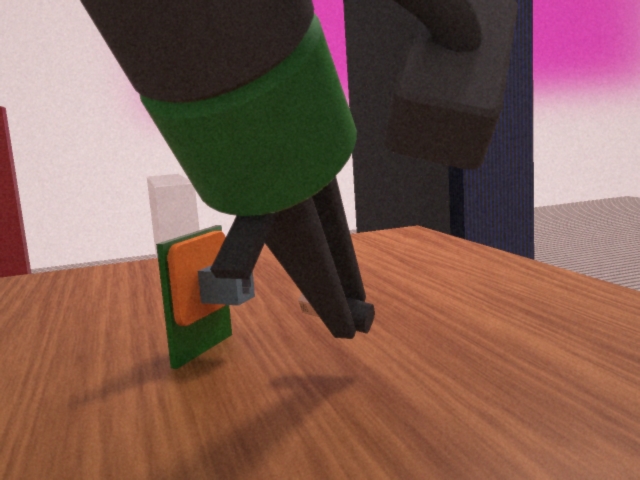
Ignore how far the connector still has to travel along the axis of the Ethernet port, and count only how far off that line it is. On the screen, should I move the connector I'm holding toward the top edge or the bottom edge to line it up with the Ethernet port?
top
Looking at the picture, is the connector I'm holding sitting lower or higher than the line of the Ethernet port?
lower
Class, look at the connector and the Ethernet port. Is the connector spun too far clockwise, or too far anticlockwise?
anticlockwise
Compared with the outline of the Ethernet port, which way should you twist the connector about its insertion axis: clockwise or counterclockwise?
Twist it clockwise.
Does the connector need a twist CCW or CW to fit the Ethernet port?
It needs a 38° twist CW.
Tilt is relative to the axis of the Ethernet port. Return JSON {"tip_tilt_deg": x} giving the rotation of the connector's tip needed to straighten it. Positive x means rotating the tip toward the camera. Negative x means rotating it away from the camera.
{"tip_tilt_deg": -4}
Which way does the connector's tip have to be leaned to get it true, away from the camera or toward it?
Away
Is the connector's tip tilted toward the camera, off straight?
Yes.
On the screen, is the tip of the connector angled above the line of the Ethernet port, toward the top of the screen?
Yes
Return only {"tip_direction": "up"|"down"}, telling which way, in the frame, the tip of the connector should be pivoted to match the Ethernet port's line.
{"tip_direction": "down"}
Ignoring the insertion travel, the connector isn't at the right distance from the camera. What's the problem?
It's too close to the camera.
